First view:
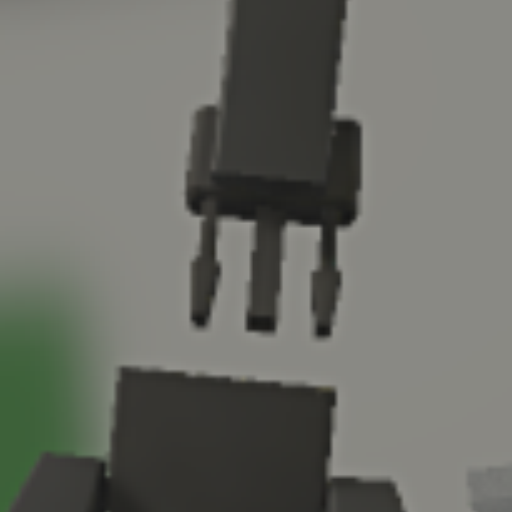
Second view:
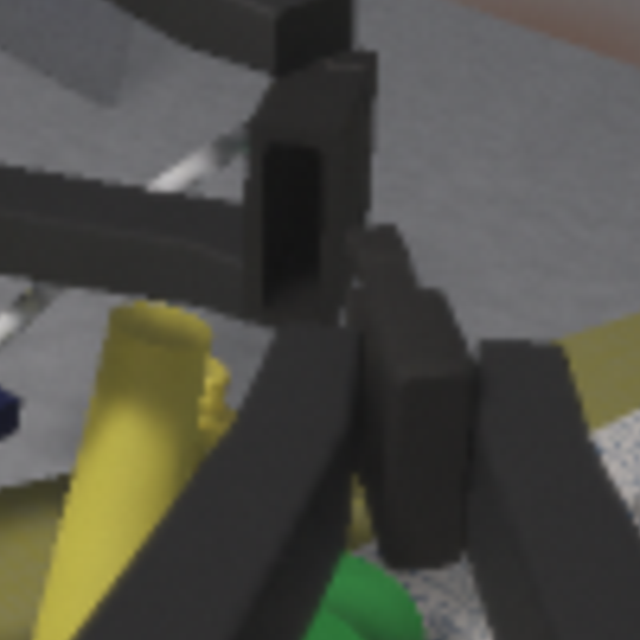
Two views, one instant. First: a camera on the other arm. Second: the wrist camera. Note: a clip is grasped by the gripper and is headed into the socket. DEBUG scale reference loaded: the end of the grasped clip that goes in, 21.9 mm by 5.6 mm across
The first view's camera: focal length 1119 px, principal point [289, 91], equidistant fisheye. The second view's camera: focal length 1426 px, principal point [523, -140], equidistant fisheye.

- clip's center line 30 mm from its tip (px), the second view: [423, 455]
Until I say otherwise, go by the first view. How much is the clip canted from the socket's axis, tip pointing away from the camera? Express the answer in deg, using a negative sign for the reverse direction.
-19
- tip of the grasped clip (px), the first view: [261, 327]
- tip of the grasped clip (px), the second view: [369, 300]
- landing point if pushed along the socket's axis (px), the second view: [378, 268]
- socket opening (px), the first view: [228, 378]
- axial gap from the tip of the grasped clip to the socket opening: 7 mm
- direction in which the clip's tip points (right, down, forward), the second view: [-0.27, -0.24, 0.93]
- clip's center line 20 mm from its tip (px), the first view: [271, 201]
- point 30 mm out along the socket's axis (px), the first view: [251, 155]
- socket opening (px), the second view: [291, 232]
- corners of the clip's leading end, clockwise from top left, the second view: [346, 226], [396, 224], [390, 368], [343, 371]
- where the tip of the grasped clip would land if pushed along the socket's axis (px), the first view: [256, 379]
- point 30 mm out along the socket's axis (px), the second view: [232, 371]
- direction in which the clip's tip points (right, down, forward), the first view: [-0.07, 0.84, -0.54]
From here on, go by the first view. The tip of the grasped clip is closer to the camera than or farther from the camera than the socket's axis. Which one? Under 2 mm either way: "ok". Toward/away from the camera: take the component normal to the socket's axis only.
farther
